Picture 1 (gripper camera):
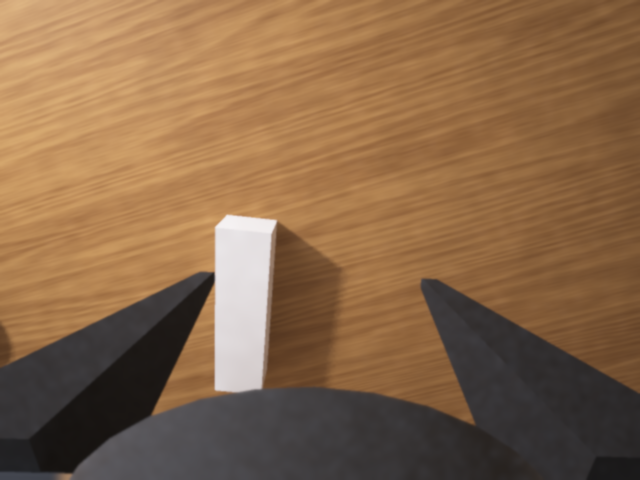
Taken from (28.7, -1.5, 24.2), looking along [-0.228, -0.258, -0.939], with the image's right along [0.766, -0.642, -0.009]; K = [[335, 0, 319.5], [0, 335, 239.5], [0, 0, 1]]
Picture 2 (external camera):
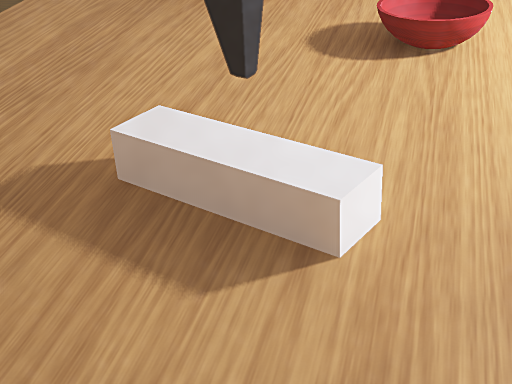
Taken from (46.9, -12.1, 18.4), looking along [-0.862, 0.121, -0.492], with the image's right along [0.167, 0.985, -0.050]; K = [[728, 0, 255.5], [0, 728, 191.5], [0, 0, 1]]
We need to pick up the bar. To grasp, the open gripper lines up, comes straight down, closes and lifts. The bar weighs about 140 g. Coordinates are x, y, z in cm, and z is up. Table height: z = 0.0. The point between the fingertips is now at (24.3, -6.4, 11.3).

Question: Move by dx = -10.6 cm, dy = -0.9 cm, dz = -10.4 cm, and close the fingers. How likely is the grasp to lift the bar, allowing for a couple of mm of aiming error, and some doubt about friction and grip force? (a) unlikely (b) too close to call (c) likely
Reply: c

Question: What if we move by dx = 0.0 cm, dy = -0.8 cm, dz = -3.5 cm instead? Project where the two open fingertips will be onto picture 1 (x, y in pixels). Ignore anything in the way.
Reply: (245, 256) and (410, 261)

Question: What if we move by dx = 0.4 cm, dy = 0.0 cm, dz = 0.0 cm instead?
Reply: (222, 270) and (429, 276)
